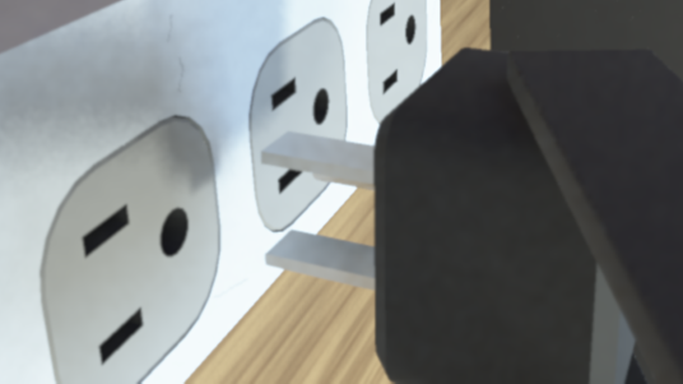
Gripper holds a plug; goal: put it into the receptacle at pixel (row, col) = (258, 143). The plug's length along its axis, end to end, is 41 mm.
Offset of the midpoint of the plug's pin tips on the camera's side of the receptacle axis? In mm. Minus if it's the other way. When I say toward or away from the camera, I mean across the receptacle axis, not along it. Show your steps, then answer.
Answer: Tip at (294, 179), receptacle at (143, 258)
Gap along the axis ≈ 10.0 mm
Pushed straight in, it lands at (224, 167)
Its miss has a component of 58.7 px further from the camera
Scale that way ≈ 4.56 px/mm
Offset = 58.7 / 4.56 = 12.9 mm
Final answer: -12.9
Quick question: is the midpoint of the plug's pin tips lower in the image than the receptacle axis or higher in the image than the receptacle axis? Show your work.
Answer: Tip at (294, 179), receptacle at (143, 258)
Gap along the axis ≈ 10.0 mm
Pushed straight in, it lands at (224, 167)
Its miss has a component of 103.4 px toward the top of the picture
Scale that way ≈ 8.76 px/mm
Offset = 103.4 / 8.76 = 11.8 mm
Final answer: higher
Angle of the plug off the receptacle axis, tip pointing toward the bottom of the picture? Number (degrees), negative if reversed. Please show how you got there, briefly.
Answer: Tip at (294, 179)
30 mm back along its center line: (539, 225)
If it were straight, that would be at (540, 218)
The difference has a component of 6.5 px toward the bottom of the picture
At about 9.36 px/mm, that's 6.5 / 9.36 = 0.7 mm
Its back end leans asin(0.7 / 30) = 1° that way, so its tip points toward the top of the picture
Final answer: -1
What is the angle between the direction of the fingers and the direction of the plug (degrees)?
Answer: 65
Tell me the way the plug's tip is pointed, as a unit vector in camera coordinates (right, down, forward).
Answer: [-0.92, -0.10, 0.39]
